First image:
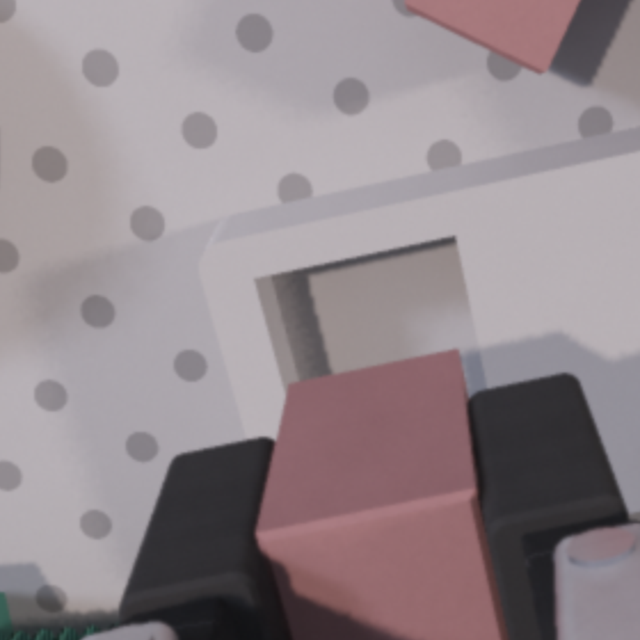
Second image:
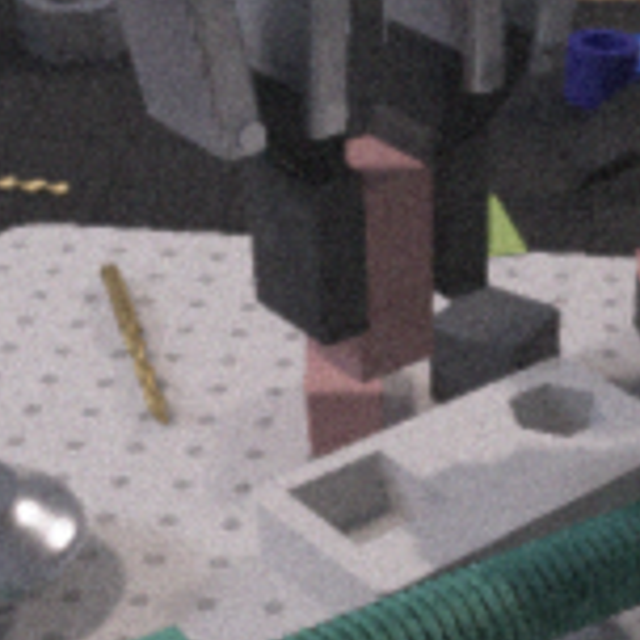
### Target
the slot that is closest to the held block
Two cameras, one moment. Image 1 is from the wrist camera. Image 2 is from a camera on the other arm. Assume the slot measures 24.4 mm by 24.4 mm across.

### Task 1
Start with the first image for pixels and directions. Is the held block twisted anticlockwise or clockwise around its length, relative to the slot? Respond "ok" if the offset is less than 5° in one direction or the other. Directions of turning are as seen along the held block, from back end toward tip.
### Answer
ok

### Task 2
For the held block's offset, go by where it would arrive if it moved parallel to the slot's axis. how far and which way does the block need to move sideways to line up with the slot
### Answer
2.0 mm left

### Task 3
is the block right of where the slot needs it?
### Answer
yes

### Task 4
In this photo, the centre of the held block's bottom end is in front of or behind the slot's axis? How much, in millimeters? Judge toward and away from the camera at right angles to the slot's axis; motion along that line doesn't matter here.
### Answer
0.6 mm in front
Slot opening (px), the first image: (377, 354)
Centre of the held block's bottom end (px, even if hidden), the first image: (392, 443)
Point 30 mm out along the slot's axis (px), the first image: (372, 442)
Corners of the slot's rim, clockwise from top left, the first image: (253, 278), (455, 235), (495, 426), (304, 465)
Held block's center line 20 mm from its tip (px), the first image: (391, 523)
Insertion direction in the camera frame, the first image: [-0.03, -0.42, 0.91]
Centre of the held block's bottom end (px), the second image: (370, 354)
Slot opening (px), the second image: (369, 496)
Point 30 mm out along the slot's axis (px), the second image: (361, 365)
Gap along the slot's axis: 31.5 mm
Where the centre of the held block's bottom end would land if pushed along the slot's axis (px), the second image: (377, 492)
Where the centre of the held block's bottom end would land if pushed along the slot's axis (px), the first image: (394, 350)

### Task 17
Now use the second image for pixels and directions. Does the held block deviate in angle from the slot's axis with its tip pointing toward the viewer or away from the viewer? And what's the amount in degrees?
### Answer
0°
